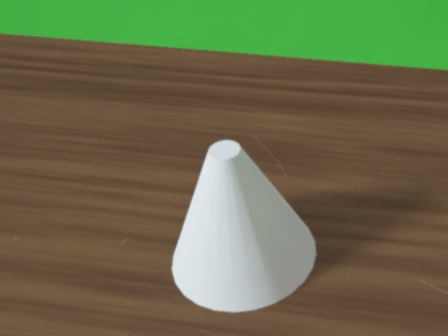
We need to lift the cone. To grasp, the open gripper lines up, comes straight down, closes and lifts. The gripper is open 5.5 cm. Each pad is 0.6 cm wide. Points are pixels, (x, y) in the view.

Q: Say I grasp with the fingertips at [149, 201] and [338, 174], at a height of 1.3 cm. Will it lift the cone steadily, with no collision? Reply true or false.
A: false
